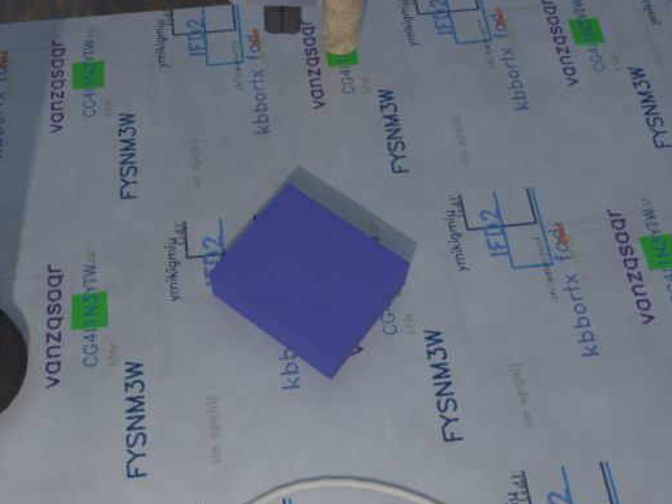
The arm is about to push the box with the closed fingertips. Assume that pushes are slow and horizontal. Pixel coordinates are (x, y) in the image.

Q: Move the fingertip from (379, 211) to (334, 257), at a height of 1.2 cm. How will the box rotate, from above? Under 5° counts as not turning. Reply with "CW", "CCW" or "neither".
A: neither
